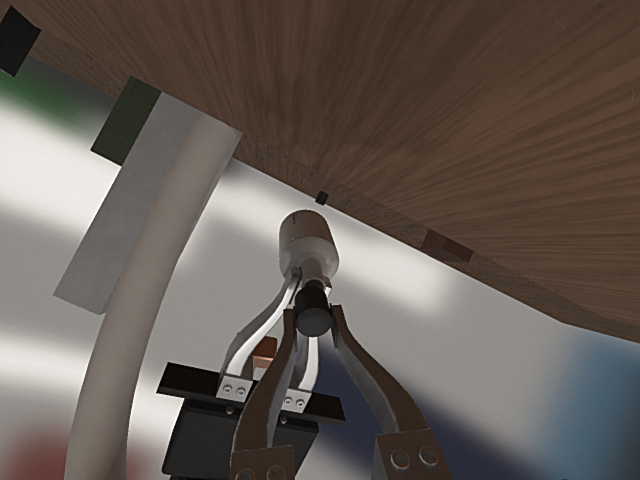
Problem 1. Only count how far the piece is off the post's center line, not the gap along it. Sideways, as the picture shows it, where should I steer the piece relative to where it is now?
Further right
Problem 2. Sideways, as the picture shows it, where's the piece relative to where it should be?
Too far left
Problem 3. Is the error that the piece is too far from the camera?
Yes
